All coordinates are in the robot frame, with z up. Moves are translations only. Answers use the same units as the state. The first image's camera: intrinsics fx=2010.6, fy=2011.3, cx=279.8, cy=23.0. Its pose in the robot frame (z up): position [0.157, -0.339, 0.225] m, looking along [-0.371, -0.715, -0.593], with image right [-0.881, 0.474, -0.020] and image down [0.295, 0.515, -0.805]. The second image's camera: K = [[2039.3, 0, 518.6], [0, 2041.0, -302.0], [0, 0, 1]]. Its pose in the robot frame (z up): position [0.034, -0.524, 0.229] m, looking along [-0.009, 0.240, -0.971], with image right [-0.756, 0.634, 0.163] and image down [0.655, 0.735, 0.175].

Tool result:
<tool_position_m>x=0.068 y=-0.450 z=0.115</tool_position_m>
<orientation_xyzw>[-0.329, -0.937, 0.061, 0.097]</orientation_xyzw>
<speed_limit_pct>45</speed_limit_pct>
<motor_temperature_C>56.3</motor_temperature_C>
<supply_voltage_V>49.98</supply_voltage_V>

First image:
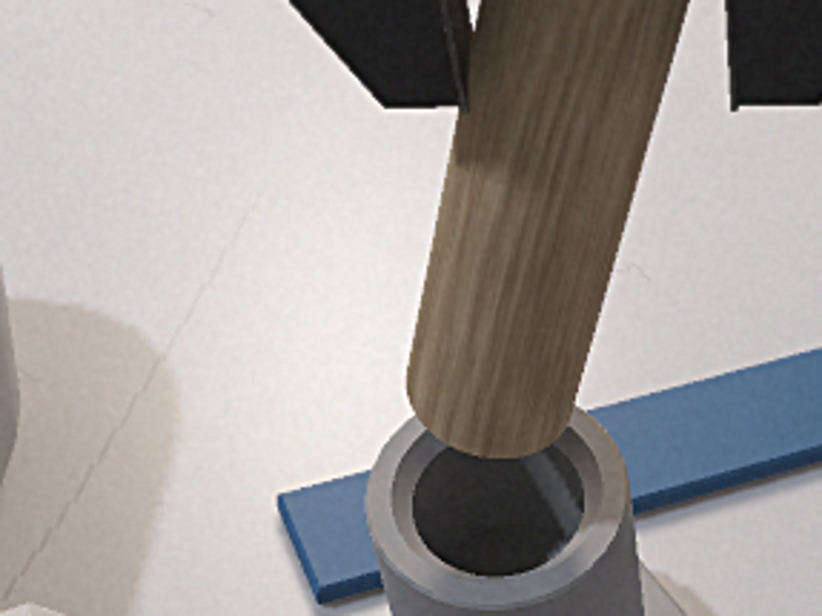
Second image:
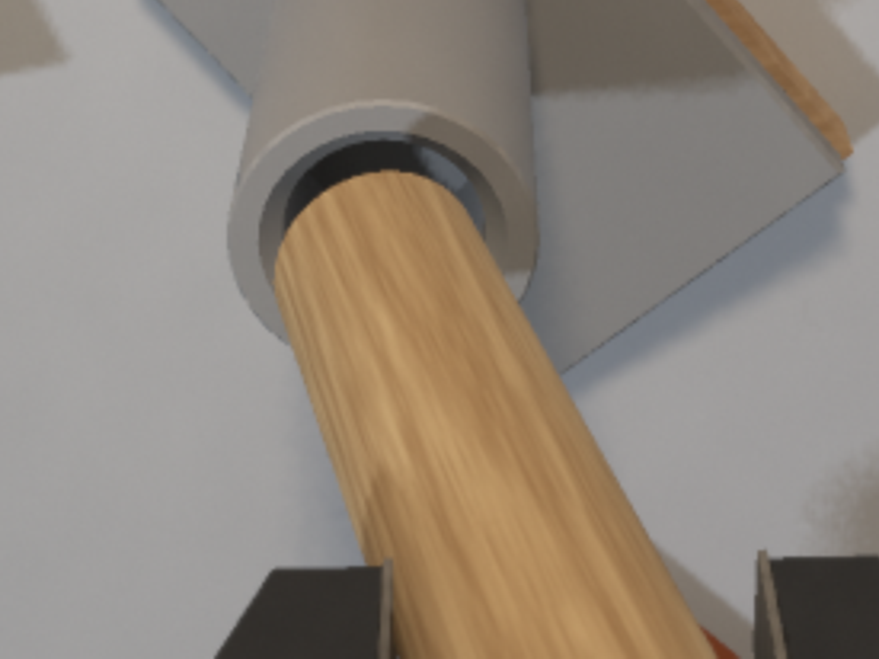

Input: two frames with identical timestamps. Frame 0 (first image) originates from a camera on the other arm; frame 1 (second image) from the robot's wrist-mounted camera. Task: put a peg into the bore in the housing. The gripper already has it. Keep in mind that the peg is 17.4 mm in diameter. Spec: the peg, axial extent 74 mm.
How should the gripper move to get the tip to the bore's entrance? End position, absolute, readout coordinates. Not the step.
x=0.069 y=-0.446 z=0.105
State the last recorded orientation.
[-0.329, -0.937, 0.061, 0.097]
